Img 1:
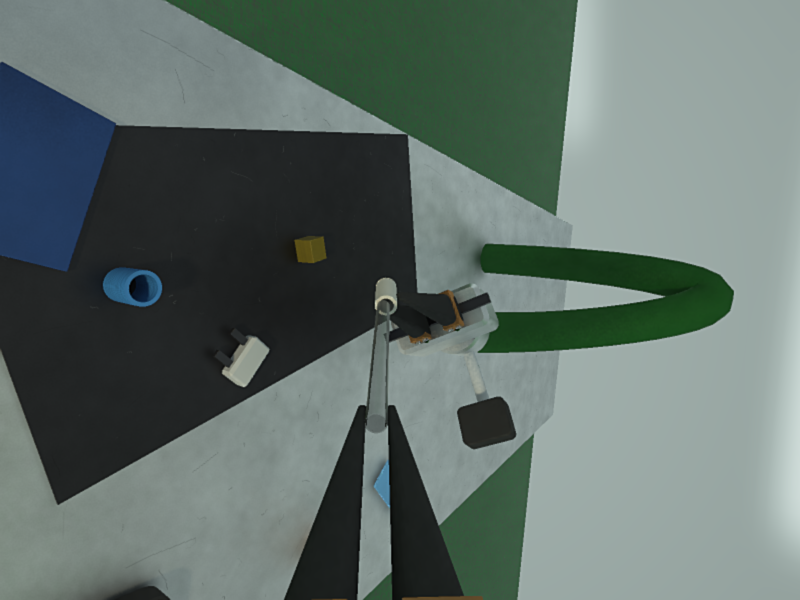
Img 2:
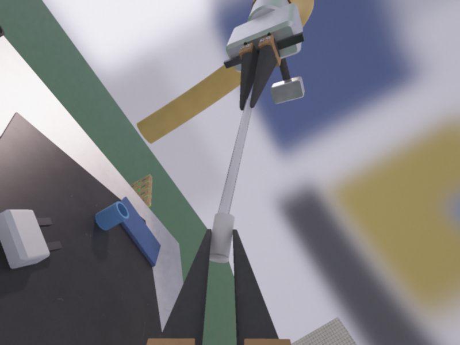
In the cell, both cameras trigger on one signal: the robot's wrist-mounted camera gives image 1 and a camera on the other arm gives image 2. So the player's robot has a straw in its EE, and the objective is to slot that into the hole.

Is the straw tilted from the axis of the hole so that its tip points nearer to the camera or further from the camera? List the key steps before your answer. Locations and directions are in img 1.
Tip at (383,306)
50 mm back along its center line: (381,332)
If it were straight, that would be at (382,342)
The difference has a component of 9.4 px nearer to the camera
At about 1.41 px/mm, that's 9.4 / 1.41 = 6.7 mm
Its tail end leans asin(6.7 / 50) = 8° that way, so its tip points further from the camera
So: Further
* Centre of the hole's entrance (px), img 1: (386,305)
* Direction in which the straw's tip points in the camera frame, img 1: [-0.02, -0.31, 0.95]
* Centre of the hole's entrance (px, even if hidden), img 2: (224,216)
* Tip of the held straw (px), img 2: (223,214)
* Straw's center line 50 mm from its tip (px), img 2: (234,166)
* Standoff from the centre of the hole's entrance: 1.3 mm
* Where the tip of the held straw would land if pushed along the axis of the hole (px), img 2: (222,216)
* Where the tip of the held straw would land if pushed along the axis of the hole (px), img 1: (383,305)

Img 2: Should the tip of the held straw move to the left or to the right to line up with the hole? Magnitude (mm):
Right, 1.6 mm

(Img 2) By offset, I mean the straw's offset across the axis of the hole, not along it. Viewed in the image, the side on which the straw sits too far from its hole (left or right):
Left
